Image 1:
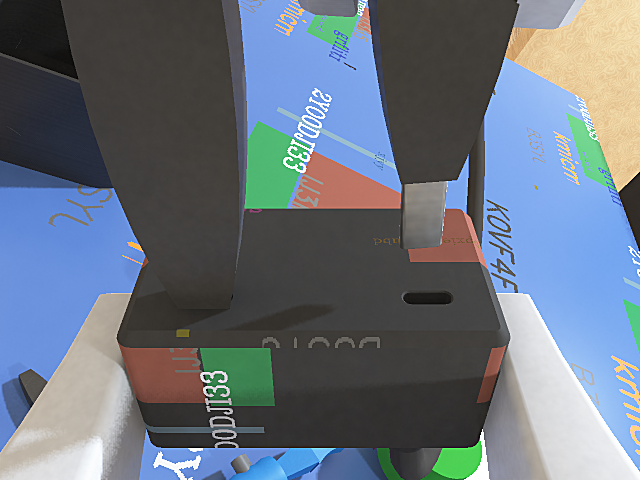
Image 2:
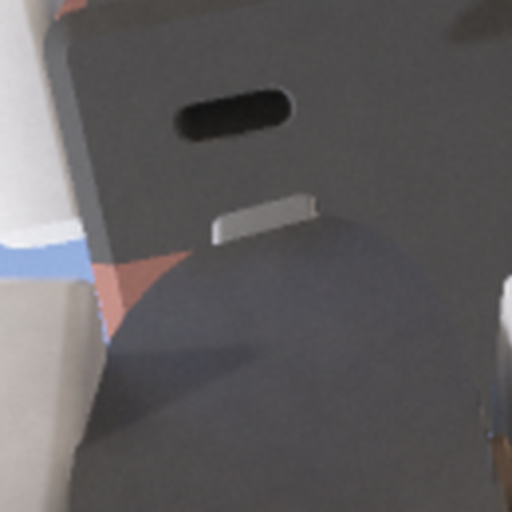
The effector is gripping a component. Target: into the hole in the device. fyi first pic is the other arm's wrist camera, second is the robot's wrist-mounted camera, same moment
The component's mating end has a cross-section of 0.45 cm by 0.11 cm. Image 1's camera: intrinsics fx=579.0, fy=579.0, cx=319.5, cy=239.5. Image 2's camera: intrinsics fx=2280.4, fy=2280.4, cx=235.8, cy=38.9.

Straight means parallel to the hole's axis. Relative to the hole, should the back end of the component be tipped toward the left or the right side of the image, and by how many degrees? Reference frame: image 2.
Toward the left side, 3 degrees
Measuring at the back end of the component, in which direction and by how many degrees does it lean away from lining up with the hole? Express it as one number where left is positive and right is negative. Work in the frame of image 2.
-3°
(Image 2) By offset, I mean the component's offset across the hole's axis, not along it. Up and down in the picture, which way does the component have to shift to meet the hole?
Up
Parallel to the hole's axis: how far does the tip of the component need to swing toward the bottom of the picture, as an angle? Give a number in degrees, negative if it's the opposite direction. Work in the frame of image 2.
-1
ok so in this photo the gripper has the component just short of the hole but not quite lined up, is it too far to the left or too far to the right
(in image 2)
too far to the right
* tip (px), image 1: (420, 245)
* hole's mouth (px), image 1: (427, 297)
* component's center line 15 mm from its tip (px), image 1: (429, 116)
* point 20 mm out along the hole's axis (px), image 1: (455, 126)
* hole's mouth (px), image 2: (234, 115)
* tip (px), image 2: (265, 215)
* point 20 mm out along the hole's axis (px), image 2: (215, 240)
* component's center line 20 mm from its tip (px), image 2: (283, 363)
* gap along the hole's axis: 4 mm
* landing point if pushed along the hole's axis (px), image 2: (267, 191)
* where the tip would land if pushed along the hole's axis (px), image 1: (416, 273)
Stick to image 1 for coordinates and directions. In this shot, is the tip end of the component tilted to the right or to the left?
It's tilted to the right.
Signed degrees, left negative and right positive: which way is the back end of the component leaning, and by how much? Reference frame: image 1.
-3°
